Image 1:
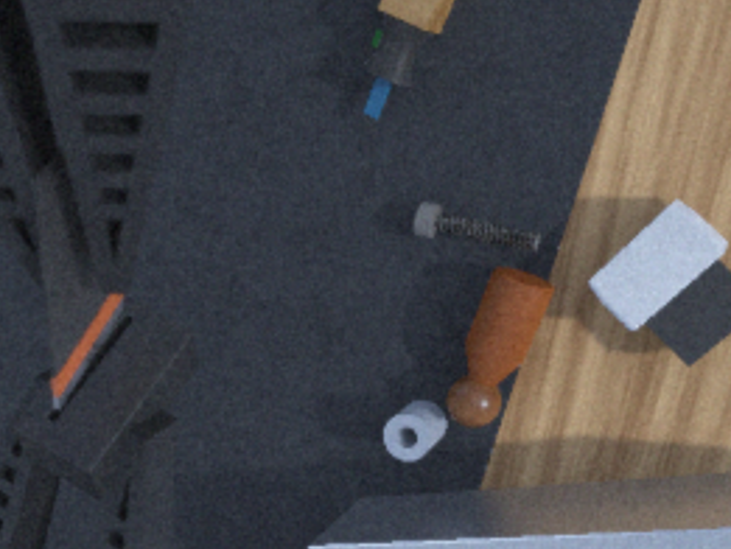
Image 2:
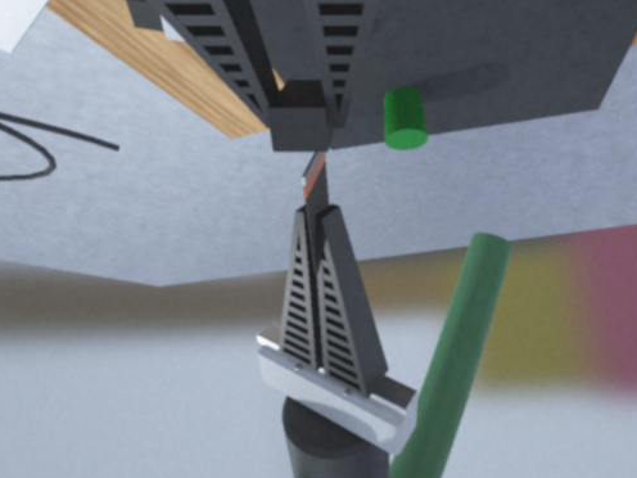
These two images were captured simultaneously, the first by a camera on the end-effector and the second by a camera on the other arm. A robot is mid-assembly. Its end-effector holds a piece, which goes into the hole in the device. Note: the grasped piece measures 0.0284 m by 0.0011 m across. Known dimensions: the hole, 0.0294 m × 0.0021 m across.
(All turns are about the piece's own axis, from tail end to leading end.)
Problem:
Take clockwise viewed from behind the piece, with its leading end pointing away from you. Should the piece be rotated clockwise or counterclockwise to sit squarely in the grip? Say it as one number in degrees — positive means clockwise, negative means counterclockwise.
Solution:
-20.2
